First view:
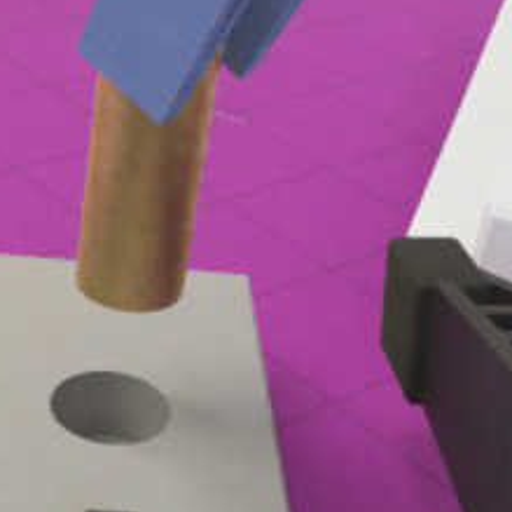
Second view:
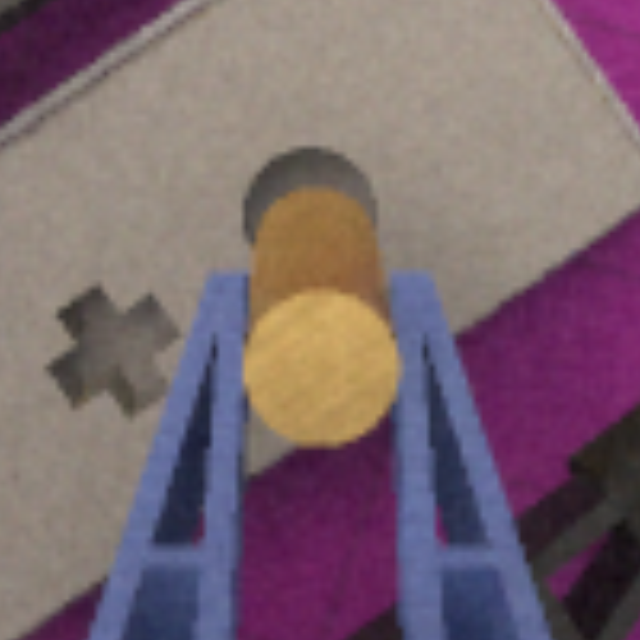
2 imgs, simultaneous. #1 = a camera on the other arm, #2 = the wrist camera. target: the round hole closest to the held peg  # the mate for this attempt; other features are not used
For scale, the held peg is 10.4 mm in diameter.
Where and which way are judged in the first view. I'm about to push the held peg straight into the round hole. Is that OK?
Yes. It's lined up and straight, so guide it straight in.
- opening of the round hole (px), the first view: (110, 406)
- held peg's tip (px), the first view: (129, 283)
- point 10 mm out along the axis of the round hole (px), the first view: (121, 323)
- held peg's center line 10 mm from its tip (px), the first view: (142, 189)
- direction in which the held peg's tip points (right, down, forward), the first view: [-0.11, 0.84, 0.53]
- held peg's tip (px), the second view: (316, 249)
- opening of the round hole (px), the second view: (310, 215)
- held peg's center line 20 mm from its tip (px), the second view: (318, 307)
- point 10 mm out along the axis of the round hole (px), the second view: (309, 238)
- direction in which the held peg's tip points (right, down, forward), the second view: [-0.01, -0.01, 1.00]
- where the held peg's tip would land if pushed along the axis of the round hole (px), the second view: (316, 215)
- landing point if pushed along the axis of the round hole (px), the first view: (113, 404)
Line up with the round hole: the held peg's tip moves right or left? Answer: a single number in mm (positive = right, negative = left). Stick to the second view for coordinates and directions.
-0.6
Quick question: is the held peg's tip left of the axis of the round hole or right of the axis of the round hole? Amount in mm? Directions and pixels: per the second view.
0.6 mm right
